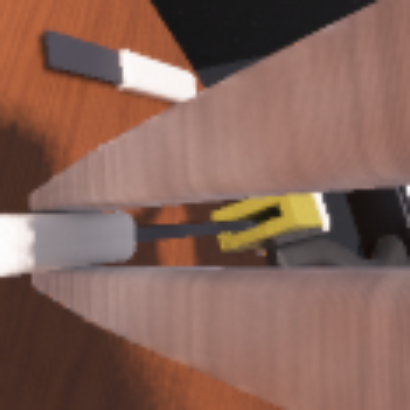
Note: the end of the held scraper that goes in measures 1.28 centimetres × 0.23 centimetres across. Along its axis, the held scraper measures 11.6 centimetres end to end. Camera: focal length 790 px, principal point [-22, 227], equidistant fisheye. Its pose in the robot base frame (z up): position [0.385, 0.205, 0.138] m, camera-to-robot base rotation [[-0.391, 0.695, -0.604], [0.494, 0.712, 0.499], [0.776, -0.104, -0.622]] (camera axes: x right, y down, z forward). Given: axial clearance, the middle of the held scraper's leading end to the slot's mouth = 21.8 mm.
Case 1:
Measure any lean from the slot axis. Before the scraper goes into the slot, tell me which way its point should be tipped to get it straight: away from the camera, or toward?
Away

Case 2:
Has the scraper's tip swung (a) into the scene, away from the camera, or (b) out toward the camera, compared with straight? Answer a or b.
b

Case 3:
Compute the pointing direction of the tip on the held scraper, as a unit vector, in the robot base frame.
[-0.73, 0.68, 0.09]

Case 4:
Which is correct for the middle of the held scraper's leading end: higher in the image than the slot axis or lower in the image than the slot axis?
lower

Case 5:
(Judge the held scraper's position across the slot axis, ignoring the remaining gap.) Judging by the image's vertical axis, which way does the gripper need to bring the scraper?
Up

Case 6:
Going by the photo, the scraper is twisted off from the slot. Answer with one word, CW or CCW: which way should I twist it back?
CCW

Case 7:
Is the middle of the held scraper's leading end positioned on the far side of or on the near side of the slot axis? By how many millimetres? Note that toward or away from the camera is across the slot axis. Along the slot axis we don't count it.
near side, 2 mm

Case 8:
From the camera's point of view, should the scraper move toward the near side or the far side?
Toward the far side.

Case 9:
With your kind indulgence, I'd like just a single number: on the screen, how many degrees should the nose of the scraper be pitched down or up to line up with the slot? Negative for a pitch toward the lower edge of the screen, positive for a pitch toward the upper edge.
-3°

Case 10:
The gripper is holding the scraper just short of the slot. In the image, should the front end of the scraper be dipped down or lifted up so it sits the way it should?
down

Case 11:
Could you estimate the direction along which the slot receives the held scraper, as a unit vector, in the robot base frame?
[-0.71, 0.70, -0.03]

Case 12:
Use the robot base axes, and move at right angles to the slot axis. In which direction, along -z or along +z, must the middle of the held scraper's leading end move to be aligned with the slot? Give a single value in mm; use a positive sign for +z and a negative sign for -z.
-1

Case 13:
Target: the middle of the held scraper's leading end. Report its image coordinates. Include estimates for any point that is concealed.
[231, 225]

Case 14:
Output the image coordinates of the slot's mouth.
[253, 219]

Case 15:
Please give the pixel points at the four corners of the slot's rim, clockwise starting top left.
[226, 221], [276, 203], [280, 215], [230, 234]

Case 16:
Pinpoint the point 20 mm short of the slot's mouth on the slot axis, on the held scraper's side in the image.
[227, 217]

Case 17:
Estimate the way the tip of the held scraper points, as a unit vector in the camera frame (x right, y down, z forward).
[0.69, -0.04, 0.72]

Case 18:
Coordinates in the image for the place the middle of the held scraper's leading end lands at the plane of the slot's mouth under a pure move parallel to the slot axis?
[259, 226]
